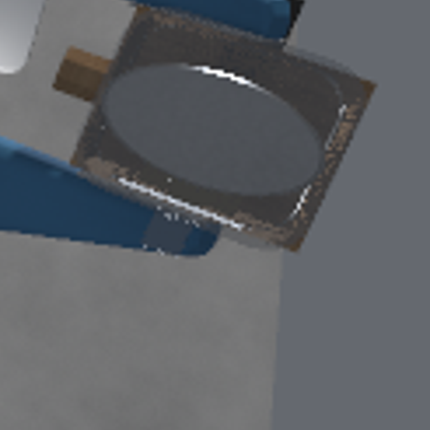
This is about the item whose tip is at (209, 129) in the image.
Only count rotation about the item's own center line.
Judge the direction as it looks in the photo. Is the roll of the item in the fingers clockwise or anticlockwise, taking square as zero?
Clockwise
